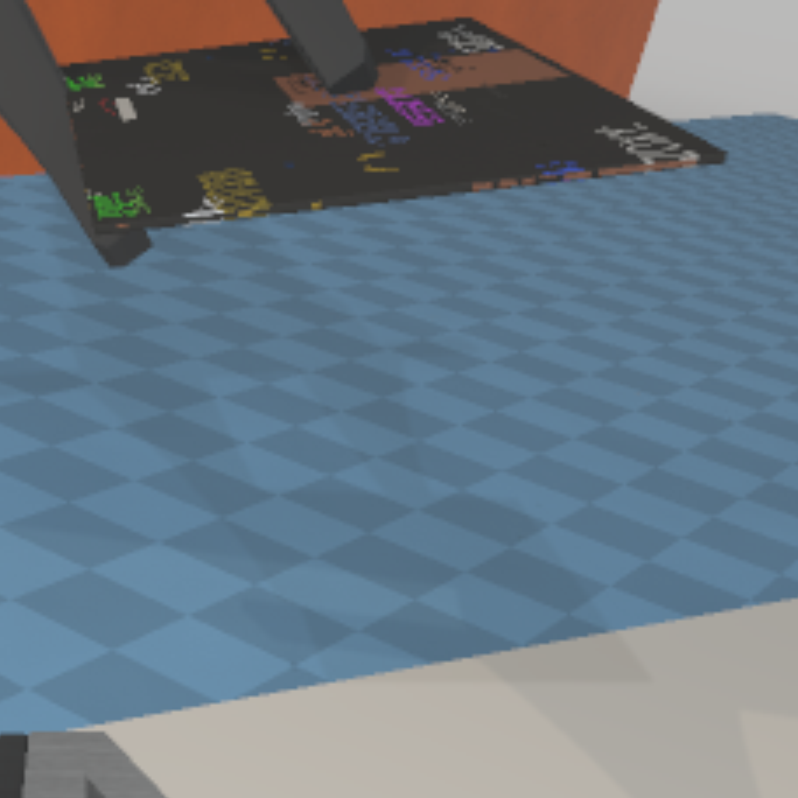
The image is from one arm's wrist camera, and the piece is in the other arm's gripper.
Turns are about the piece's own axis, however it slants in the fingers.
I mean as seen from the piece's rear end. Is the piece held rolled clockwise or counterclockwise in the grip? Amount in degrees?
29 degrees counterclockwise

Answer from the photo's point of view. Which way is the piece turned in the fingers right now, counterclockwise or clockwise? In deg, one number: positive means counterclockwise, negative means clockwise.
-29
